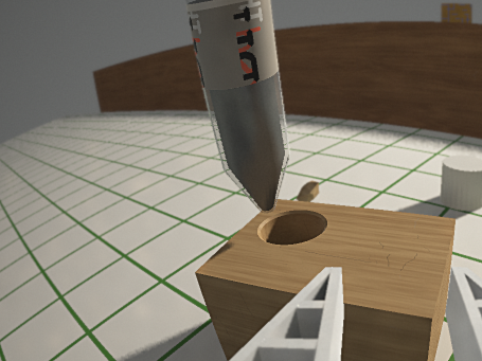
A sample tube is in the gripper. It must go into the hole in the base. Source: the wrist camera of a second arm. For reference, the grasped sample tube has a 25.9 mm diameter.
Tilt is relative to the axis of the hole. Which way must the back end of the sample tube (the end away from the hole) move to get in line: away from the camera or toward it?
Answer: Away from the camera

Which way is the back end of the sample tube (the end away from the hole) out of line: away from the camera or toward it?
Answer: Toward it

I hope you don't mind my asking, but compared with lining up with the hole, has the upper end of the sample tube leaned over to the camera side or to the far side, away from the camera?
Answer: Camera side

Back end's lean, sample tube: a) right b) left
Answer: b

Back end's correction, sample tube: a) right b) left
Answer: a

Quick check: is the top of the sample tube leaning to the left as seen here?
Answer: Yes.

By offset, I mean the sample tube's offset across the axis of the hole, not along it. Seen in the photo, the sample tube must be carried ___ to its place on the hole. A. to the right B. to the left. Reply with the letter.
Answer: A

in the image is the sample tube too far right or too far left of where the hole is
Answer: too far left
